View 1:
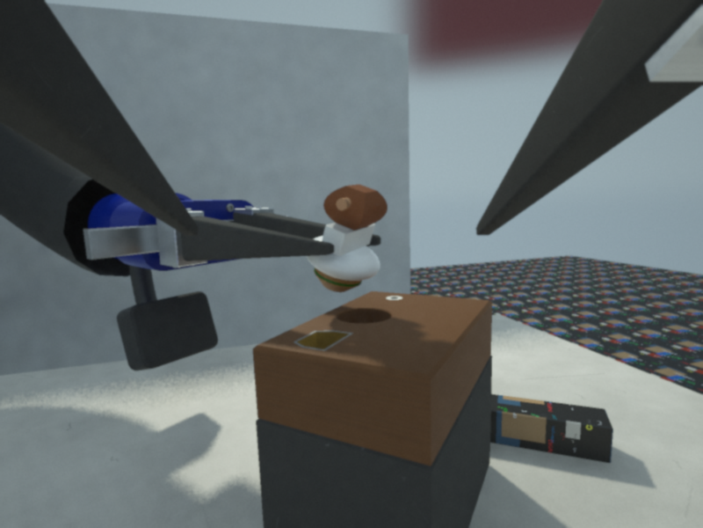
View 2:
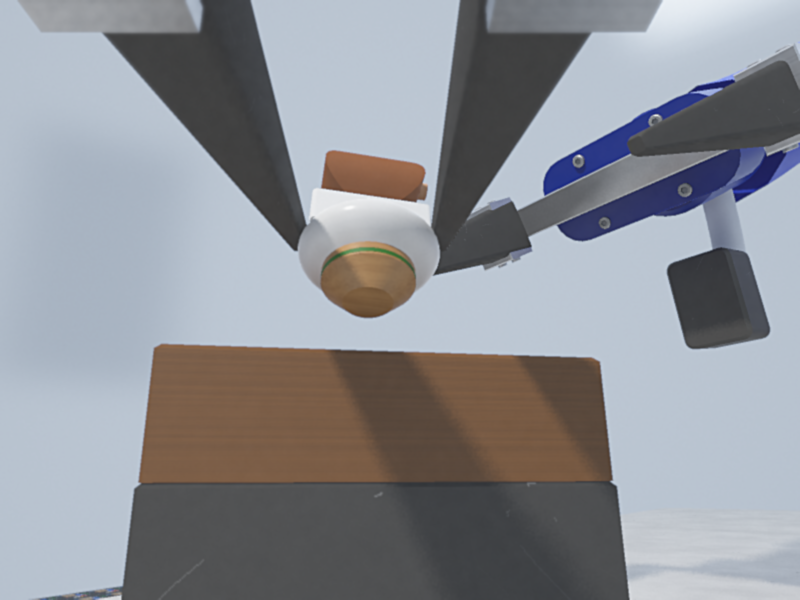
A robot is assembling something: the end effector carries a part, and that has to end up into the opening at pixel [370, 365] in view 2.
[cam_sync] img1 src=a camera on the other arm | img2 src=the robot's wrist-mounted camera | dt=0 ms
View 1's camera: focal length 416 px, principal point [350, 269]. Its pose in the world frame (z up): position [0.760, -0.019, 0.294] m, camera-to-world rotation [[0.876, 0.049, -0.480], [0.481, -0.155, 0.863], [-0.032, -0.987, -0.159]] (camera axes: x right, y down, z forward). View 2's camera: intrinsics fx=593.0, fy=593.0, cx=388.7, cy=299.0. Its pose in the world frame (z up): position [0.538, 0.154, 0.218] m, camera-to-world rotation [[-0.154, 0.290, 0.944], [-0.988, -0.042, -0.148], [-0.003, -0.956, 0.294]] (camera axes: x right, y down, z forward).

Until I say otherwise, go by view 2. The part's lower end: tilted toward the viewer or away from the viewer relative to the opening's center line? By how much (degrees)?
Toward, 21°

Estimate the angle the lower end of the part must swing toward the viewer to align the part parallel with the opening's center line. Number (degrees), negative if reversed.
-21
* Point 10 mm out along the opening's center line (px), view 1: [363, 292]
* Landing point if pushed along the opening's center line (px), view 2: [367, 351]
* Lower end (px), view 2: [367, 303]
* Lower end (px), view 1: [334, 286]

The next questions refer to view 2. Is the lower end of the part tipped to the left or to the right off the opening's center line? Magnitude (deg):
0°
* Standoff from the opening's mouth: 11 mm
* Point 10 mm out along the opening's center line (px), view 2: [371, 325]
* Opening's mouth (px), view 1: [364, 315]
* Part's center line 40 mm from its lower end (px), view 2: [370, 184]
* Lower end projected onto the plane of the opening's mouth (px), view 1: [335, 310]

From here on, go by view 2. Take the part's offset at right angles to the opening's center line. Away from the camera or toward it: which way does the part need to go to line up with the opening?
away

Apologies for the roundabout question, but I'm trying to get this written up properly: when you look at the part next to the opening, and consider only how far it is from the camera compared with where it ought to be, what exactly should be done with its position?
Move it farther from the camera

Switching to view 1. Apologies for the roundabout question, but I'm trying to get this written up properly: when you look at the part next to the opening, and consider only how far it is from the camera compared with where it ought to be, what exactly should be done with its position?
Move it closer to the camera

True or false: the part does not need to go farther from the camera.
True

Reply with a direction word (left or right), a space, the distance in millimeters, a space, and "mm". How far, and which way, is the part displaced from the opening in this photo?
left 12 mm
